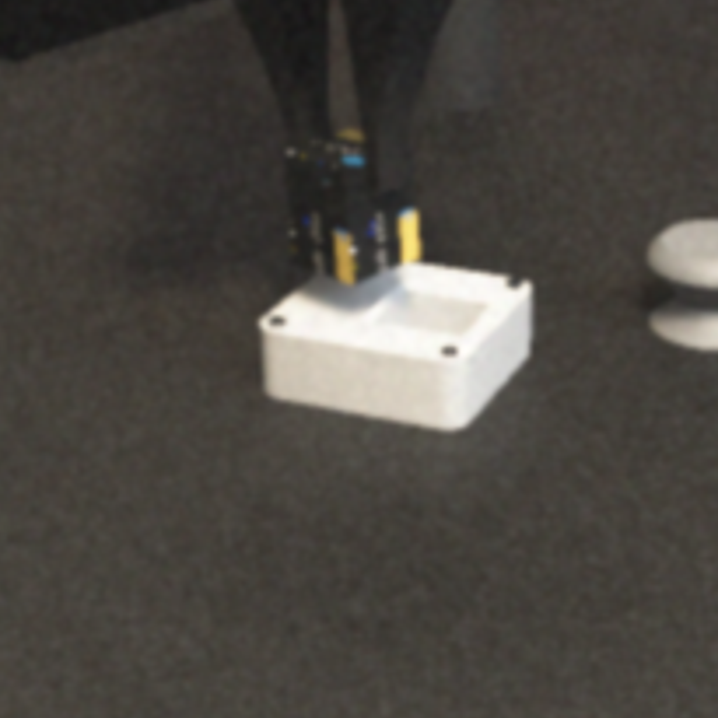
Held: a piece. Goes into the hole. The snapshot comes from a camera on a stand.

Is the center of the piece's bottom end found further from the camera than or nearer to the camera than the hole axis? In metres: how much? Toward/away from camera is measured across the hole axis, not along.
Can't tell exactly from this view: somewhere between 0.0060 m nearer and 0.0060 m further. I'd look again from closer, or from another side.
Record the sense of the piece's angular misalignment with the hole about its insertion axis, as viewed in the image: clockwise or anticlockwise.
clockwise
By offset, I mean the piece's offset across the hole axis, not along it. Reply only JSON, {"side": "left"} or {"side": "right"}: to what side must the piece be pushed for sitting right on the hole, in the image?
{"side": "right"}
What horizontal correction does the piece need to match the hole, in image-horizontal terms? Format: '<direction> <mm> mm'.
right 22.8 mm
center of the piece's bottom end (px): x=356, y=262
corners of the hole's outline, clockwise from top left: x=368, y=318, x=407, y=283, x=493, y=297, x=457, y=333
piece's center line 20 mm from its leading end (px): x=351, y=199
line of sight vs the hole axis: 66°
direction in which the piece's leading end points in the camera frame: [0.08, 0.91, 0.40]
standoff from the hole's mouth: 0.0143 m
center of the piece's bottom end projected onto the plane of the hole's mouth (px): x=357, y=305
